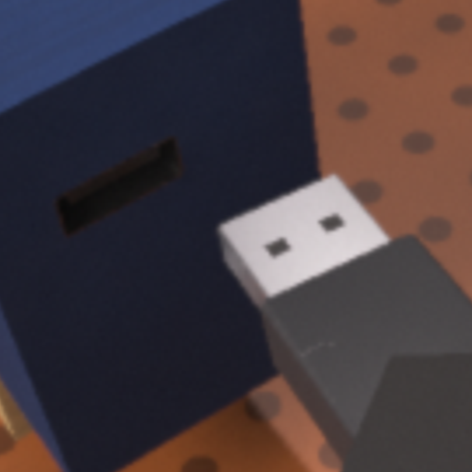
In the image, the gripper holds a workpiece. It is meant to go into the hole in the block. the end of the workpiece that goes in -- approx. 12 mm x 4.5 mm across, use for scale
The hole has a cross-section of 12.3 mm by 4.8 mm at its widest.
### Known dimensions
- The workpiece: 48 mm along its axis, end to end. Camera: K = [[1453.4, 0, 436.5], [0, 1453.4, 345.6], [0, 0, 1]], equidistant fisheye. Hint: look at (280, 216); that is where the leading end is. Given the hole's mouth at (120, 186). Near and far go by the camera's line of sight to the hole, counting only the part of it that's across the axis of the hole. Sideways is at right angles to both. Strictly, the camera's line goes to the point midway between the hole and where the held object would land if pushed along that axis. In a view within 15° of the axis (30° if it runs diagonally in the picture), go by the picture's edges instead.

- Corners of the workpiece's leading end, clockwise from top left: (216, 225), (335, 172), (341, 208), (225, 261)
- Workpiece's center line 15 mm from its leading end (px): (358, 318)
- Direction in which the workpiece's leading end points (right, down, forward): [-0.51, -0.62, 0.60]
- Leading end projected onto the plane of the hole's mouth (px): (221, 153)

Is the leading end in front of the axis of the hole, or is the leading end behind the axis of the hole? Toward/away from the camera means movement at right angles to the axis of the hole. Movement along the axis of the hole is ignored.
Behind

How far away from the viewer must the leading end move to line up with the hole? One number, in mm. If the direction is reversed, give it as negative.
-6

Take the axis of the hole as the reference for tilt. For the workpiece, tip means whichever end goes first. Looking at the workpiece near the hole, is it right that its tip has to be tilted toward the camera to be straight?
Yes

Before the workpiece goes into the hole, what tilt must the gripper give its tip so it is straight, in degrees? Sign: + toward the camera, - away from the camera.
+7°

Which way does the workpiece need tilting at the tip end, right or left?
Left
